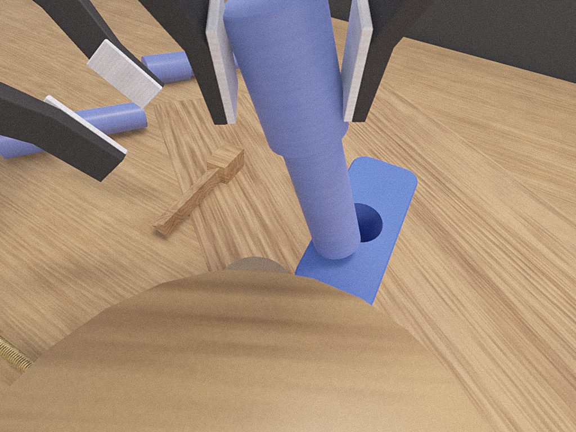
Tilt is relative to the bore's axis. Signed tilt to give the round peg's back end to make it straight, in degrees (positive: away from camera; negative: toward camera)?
-4°
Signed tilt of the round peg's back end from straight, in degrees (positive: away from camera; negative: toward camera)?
+4°
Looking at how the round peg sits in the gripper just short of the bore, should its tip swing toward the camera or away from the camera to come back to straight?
Its tip should swing 4° away from the camera.
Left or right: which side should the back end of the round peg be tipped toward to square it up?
Right
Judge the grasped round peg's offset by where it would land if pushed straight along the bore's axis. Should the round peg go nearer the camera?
No
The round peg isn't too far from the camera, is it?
No, it isn't.
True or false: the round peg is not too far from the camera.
True
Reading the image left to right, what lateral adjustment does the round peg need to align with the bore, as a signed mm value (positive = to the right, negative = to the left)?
+8 mm
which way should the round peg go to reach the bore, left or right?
right
